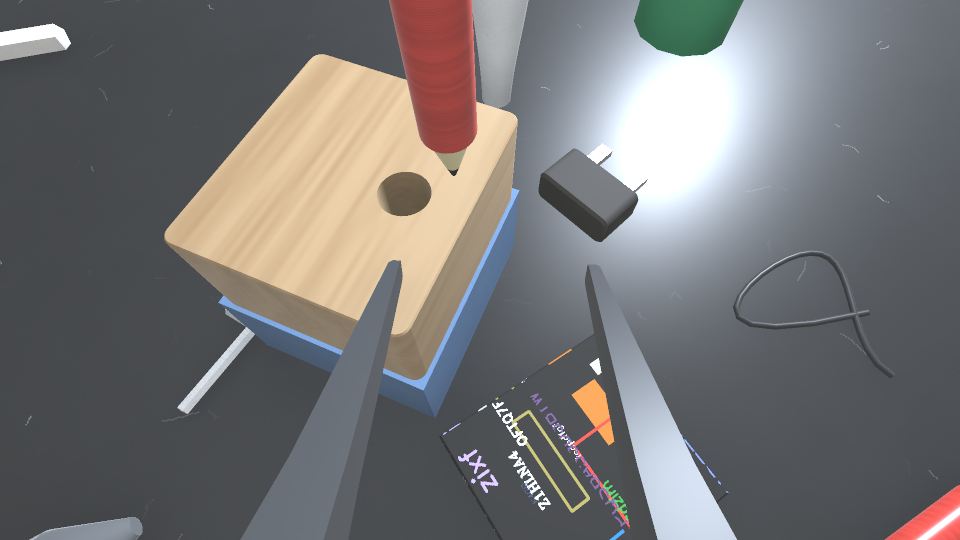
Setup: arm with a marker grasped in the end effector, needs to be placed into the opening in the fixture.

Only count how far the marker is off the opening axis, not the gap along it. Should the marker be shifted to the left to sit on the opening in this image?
Yes

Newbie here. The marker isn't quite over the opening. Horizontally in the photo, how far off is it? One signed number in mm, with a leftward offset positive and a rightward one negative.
-14.5 mm

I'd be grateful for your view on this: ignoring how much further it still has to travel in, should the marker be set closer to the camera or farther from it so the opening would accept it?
closer

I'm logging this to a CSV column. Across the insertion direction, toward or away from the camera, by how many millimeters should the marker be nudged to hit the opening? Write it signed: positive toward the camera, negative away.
1.0

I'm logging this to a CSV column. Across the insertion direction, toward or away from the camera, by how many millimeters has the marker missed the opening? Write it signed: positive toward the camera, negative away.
-1.0

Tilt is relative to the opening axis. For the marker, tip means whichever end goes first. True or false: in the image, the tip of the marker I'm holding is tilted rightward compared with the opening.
True

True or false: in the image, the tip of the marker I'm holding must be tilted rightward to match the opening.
False

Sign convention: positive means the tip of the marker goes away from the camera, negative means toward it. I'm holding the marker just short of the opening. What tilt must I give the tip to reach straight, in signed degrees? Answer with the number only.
-7
